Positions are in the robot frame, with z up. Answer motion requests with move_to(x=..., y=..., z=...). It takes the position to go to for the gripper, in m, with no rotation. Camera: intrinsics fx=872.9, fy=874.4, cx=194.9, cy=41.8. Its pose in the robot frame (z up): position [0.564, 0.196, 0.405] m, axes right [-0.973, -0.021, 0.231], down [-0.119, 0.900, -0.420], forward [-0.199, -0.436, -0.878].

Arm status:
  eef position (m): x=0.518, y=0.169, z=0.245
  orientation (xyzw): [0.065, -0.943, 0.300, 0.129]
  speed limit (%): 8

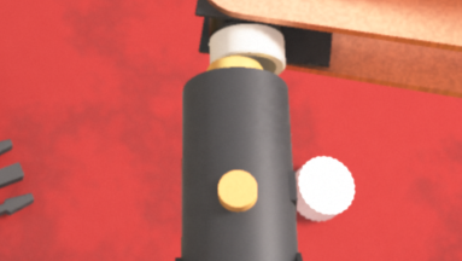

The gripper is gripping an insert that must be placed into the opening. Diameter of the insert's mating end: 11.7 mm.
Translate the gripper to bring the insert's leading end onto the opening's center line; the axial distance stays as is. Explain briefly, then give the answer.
Now at x=0.518, y=0.169, z=0.245
Move by x=-0.003, y=0.000, z=-0.001
x: 0.518 - 0.003 = 0.515
y: 0.169 + 0.000 = 0.169
z: 0.245 - 0.001 = 0.244
Answer: move_to(x=0.515, y=0.169, z=0.244)
